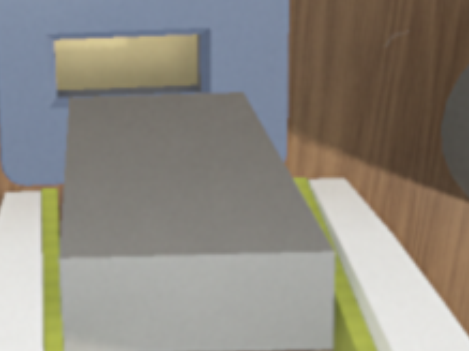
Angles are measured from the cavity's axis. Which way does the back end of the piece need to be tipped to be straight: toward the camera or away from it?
The back end needs to be tipped away from the camera.
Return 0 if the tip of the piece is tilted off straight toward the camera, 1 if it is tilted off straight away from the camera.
1
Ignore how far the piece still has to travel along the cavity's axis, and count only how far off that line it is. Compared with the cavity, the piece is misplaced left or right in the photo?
Right
